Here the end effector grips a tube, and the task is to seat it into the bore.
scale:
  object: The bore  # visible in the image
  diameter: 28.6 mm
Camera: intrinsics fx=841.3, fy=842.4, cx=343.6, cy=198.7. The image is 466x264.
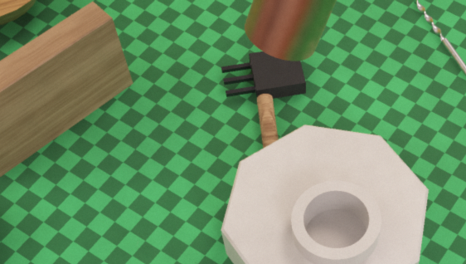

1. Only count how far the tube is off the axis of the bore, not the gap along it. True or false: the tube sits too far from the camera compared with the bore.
True

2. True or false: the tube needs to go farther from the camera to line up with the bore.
False

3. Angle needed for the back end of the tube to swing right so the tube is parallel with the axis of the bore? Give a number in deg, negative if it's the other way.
-21

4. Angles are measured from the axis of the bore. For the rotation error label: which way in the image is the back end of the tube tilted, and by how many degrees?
Right, 21°

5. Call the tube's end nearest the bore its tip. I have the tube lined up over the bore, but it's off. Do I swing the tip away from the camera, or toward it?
Away from the camera.

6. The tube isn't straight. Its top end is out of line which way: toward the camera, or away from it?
away
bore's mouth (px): (336, 218)
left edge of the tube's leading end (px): (244, 26)
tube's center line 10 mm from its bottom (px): (289, 13)
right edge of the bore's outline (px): (369, 217)
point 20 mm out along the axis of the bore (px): (336, 195)
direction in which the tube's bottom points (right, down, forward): [-0.36, 0.66, 0.66]
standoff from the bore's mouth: 92.2 mm
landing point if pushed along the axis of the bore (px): (290, 175)
